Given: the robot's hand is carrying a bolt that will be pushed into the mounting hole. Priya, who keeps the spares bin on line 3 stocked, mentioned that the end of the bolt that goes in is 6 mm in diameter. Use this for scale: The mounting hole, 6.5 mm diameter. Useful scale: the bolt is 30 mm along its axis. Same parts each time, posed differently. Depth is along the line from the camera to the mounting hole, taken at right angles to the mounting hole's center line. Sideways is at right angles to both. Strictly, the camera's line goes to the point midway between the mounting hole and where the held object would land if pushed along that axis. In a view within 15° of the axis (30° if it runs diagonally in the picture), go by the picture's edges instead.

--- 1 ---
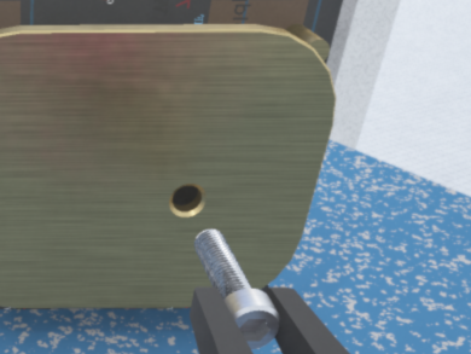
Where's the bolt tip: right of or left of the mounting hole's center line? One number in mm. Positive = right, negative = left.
0.0
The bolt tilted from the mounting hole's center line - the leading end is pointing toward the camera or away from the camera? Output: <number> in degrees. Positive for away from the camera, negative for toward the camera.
0
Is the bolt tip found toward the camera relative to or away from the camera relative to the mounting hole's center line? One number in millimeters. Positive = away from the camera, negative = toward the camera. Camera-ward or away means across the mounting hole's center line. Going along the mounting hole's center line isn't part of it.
0.0
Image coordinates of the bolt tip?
(208, 241)
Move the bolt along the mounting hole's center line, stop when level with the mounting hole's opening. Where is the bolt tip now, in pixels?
(187, 200)
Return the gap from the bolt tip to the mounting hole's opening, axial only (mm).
18.4 mm

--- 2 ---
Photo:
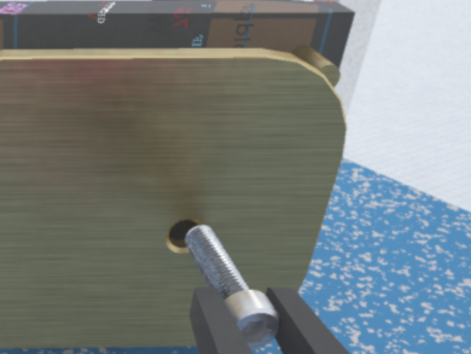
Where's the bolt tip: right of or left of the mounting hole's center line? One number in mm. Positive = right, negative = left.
2.2
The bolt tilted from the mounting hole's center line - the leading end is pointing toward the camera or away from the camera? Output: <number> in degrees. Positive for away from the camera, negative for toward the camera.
-3
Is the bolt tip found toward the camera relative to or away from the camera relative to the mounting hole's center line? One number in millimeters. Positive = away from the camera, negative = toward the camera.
-0.4
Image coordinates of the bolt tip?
(199, 237)
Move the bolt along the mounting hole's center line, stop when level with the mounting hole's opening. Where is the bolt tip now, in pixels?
(195, 229)
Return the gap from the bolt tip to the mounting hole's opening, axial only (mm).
3.1 mm

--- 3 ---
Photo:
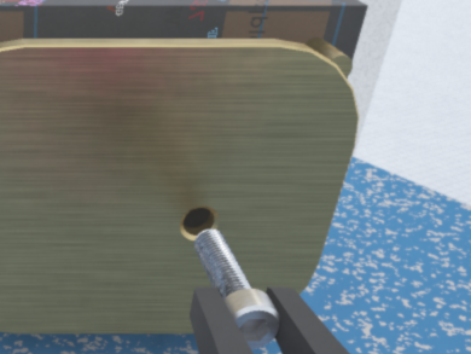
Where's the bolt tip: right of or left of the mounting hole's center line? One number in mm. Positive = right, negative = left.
0.0
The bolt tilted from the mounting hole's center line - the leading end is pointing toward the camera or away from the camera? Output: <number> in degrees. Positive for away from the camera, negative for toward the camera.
0
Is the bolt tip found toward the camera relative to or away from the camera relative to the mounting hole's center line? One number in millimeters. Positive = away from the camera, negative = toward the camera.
0.0
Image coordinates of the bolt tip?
(208, 241)
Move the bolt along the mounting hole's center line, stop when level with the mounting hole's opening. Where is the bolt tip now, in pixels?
(199, 223)
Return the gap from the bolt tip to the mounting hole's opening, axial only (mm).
7.5 mm

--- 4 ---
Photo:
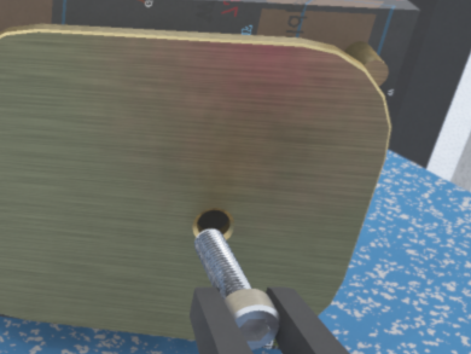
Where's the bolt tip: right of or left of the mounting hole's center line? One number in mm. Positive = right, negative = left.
-1.3
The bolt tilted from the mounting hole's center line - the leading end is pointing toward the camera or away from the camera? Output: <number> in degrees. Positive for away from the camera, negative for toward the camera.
-3
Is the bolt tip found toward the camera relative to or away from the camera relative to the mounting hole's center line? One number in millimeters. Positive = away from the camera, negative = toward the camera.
1.4
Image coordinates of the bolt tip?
(208, 241)
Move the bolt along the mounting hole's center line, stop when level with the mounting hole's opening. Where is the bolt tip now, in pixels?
(207, 233)
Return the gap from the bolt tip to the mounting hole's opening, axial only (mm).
3.3 mm

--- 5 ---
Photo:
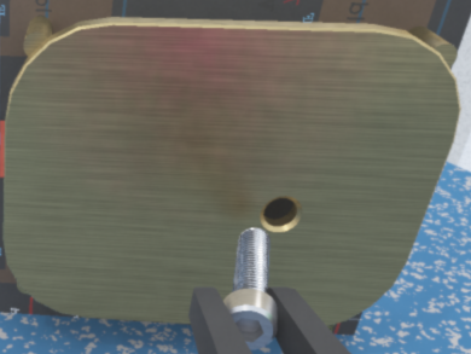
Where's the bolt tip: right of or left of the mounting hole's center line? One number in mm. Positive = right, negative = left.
-6.5
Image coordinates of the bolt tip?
(254, 240)
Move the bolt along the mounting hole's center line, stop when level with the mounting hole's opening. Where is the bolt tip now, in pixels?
(247, 223)
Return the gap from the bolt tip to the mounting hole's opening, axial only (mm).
7.0 mm
